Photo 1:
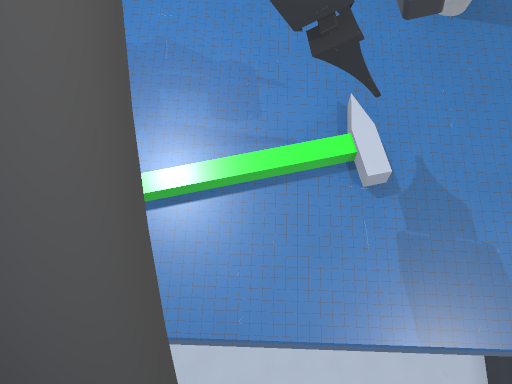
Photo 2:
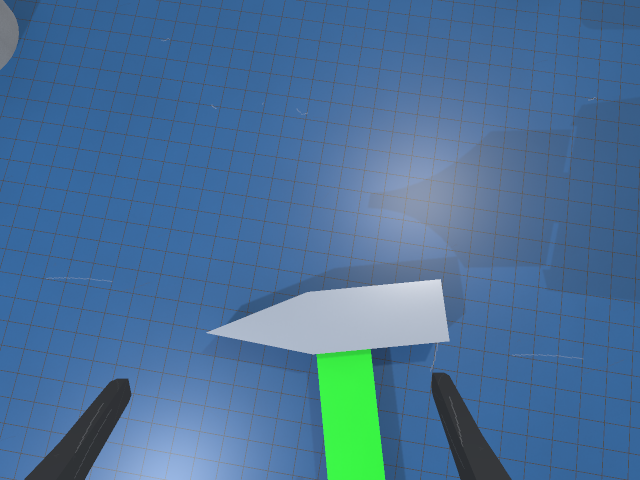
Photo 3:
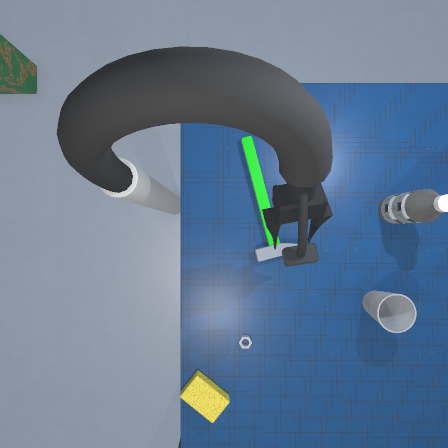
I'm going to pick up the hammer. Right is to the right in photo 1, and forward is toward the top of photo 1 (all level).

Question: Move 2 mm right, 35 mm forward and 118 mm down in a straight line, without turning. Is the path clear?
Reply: No.
